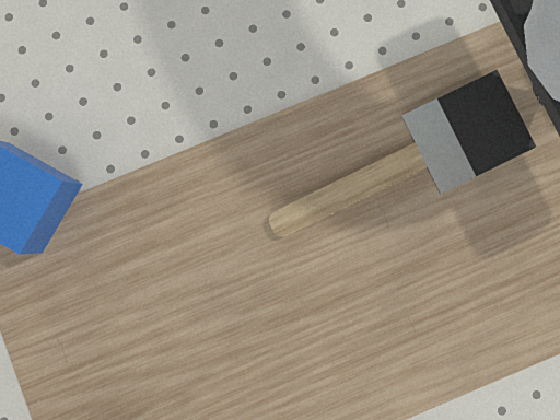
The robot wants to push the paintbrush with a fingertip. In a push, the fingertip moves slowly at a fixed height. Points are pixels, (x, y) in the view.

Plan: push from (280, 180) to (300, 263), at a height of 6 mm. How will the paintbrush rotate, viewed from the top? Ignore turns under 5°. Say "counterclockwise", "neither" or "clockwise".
counterclockwise
